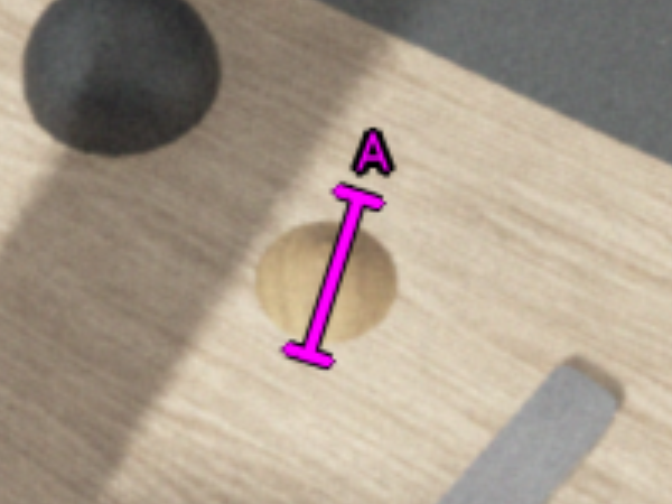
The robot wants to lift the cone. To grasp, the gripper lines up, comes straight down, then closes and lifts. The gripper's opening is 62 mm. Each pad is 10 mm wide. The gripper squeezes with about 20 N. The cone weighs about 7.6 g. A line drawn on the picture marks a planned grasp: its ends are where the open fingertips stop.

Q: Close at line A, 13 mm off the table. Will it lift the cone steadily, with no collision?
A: No
